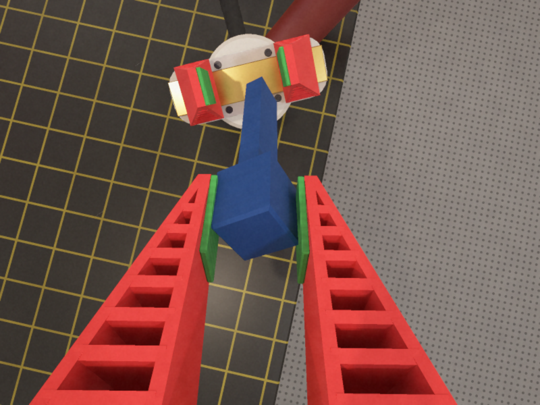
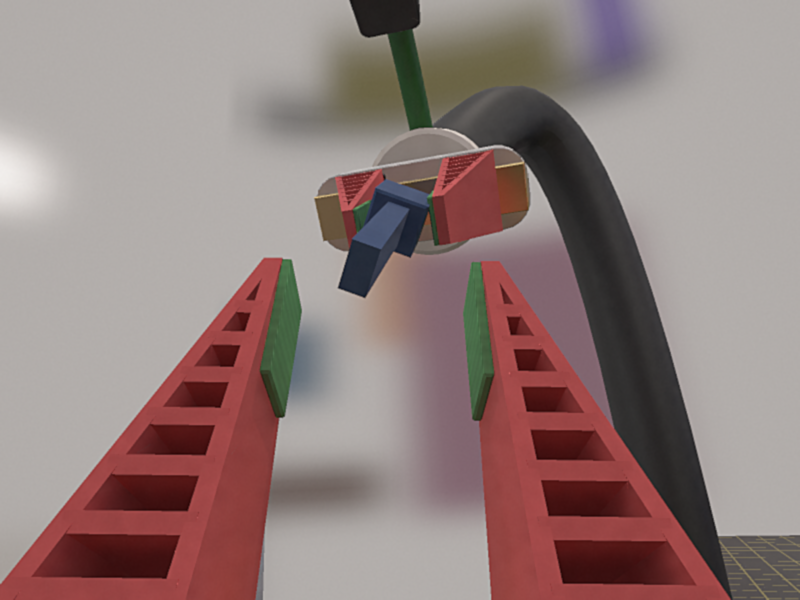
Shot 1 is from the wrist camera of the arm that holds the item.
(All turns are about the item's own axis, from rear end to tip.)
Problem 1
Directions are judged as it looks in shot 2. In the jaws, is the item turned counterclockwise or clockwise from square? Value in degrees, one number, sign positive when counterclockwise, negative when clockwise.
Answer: -28.5

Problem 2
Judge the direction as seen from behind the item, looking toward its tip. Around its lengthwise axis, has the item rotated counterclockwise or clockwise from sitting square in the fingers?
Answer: counterclockwise

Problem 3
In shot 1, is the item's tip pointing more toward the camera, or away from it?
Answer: away
